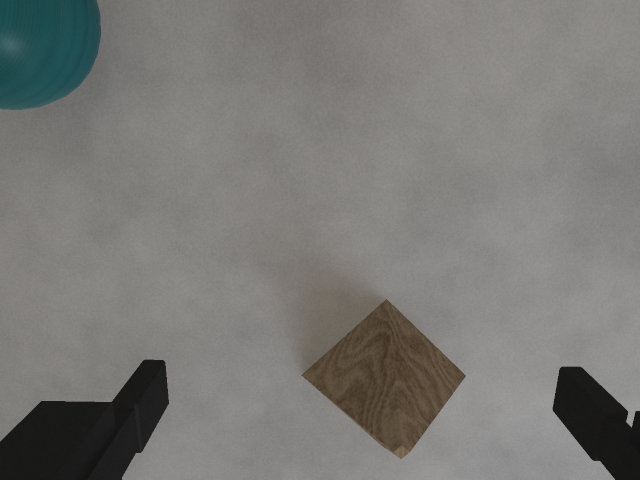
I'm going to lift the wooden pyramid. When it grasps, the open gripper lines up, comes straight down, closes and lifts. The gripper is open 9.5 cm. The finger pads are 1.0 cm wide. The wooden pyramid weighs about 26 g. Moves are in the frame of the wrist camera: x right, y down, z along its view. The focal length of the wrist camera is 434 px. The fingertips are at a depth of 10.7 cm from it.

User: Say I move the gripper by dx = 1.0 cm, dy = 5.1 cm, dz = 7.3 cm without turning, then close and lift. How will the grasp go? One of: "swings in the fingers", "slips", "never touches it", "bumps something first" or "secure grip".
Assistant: slips

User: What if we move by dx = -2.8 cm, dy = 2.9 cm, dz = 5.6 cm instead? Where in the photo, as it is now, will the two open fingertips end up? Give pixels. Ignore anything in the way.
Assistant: (145, 409) and (399, 413)

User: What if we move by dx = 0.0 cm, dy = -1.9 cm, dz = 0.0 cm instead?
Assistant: (168, 303) and (553, 308)

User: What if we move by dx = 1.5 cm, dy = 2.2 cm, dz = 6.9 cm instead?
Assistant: (265, 379) and (500, 383)

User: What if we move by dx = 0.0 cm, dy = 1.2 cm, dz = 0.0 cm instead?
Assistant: (167, 432) and (554, 438)

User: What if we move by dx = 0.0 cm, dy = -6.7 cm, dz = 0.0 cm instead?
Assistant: (167, 108) and (554, 113)

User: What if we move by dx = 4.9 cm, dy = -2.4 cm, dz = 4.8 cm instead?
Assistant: (353, 271) and (620, 275)

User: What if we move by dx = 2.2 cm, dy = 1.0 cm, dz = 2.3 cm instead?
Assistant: (267, 388) and (585, 393)
